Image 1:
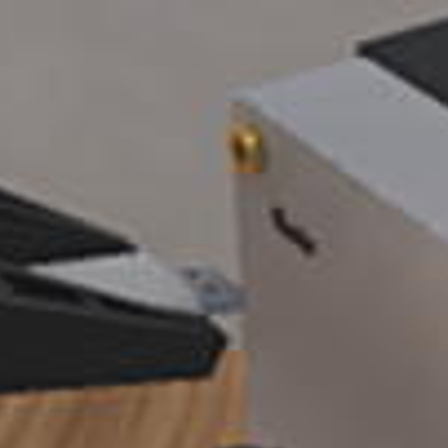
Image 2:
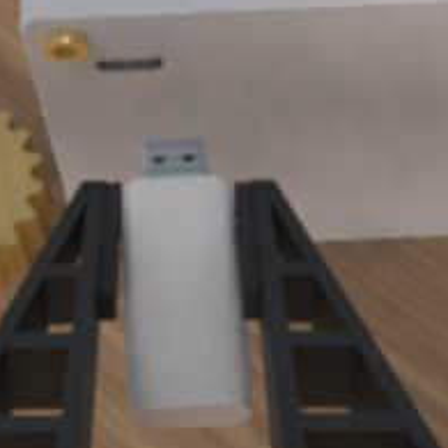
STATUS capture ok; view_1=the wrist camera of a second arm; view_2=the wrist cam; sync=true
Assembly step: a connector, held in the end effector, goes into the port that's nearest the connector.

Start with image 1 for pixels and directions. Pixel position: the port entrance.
(293,230)
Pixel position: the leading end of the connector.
(226,287)
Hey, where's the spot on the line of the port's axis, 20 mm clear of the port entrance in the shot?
(131,286)
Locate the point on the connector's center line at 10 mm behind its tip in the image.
(143,299)
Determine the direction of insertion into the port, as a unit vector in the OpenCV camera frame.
[0.76, -0.27, 0.59]
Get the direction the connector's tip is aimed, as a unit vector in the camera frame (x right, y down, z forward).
[0.72, -0.08, 0.69]
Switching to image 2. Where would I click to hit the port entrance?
(129,64)
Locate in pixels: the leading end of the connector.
(172,143)
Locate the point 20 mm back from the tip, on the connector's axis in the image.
(181,282)
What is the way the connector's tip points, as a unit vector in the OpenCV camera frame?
[-0.05, -0.72, 0.69]
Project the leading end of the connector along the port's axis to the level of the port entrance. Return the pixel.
(169,64)
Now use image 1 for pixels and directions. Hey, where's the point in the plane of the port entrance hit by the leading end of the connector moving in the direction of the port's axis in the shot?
(319,254)
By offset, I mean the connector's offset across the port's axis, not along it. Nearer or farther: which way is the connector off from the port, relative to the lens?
Nearer
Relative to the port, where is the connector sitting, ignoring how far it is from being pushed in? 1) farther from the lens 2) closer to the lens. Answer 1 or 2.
2
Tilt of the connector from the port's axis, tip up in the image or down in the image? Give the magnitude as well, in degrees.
down, 10°
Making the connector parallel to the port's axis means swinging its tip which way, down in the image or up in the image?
up
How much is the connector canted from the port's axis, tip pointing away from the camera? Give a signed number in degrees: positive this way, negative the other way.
8
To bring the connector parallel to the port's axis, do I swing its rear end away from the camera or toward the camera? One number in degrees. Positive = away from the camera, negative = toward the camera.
8
